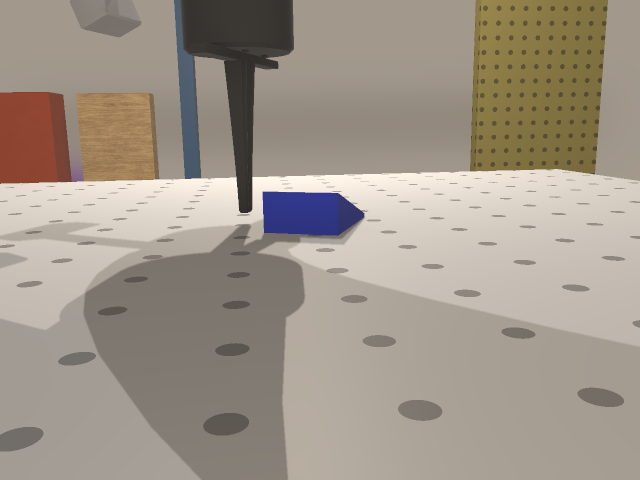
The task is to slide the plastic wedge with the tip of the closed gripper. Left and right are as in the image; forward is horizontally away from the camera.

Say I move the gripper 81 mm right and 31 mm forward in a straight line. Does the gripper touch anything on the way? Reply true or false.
true
